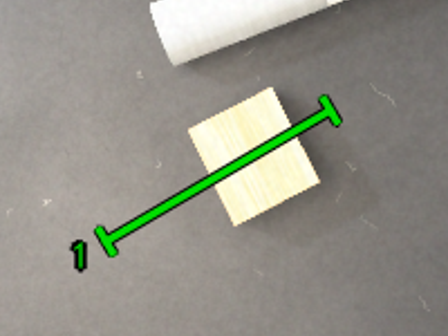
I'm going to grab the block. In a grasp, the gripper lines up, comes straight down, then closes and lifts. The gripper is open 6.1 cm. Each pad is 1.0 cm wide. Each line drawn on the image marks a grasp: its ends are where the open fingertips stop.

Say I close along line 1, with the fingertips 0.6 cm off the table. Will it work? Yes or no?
Yes
